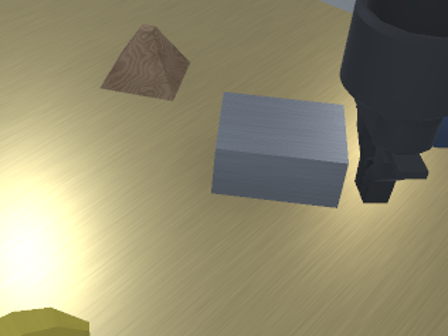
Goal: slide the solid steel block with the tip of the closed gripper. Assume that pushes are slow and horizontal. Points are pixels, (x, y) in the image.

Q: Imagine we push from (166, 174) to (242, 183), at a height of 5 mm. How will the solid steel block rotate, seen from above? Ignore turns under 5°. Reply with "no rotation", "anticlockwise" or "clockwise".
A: anticlockwise
